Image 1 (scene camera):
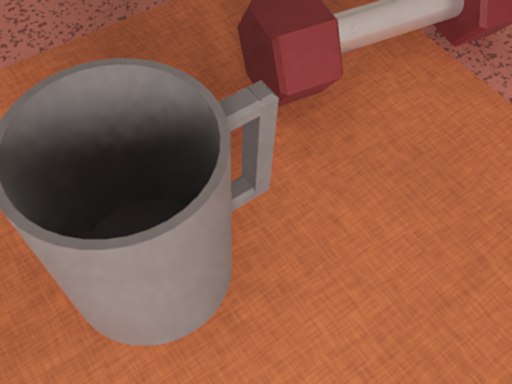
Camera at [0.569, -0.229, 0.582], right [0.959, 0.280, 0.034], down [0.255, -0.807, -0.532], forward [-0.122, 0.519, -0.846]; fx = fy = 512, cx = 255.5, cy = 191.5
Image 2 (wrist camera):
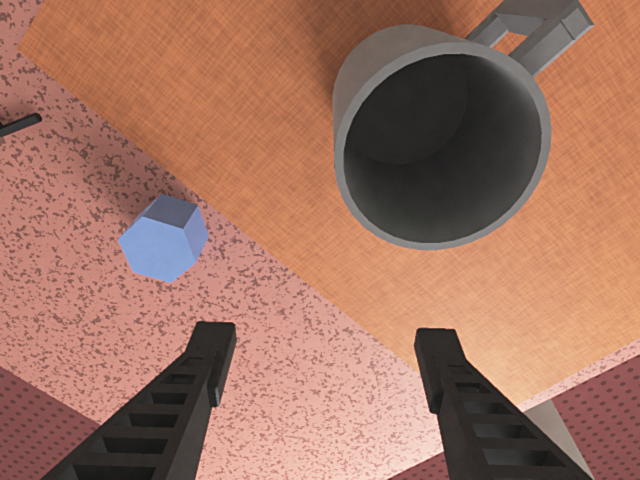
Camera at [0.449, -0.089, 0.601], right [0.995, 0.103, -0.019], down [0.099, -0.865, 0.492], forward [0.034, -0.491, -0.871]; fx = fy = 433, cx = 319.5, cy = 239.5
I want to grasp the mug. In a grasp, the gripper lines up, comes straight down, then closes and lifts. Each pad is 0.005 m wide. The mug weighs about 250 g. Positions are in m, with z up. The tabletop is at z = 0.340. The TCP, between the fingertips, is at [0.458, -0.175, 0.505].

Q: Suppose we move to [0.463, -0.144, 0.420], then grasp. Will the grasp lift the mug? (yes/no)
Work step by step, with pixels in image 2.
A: Open fingertips: [286, 144] and [407, 147]
Their height above the table: 0.080 m
Way in: clear.
The fingers overlap it by 0.022 m from their tips.
Width at the pads: 0.003 m
Once gripped, the pads press on it head-on.
Weight: about 250 g
Center of mass: [424, 111], 0.043 m horizontally from the middle of where it's gripped
The pads can hold that.
Answer: yes
